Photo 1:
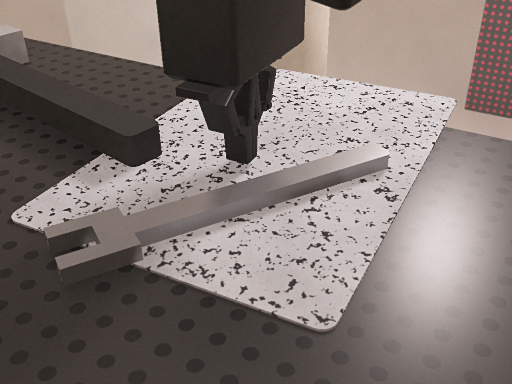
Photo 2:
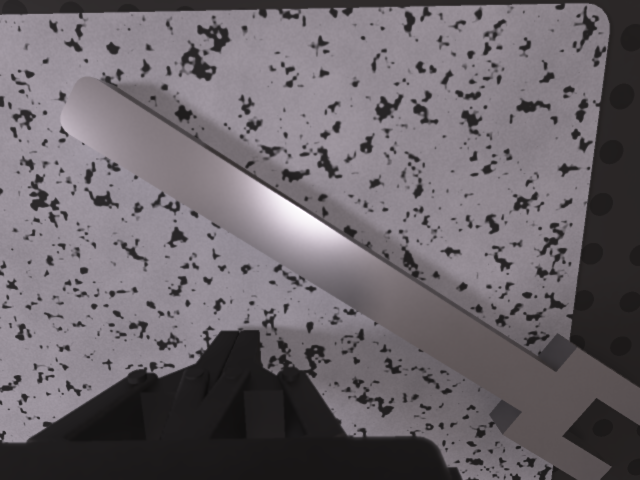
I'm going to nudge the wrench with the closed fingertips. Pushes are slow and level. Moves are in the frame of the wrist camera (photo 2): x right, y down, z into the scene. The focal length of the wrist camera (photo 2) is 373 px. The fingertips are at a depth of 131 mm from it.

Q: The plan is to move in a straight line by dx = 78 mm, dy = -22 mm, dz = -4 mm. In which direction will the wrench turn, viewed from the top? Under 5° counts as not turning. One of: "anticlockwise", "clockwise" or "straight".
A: straight

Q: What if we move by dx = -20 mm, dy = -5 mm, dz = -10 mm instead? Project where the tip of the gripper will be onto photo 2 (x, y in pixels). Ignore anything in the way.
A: (173, 347)
